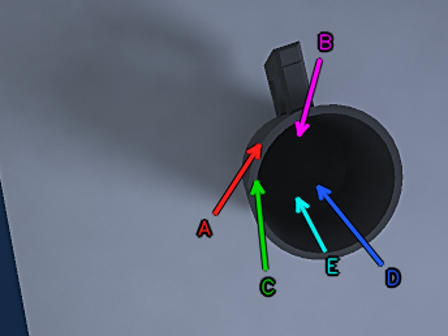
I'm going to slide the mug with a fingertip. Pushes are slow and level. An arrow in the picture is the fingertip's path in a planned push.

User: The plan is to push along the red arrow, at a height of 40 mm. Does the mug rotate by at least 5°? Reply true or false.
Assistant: true
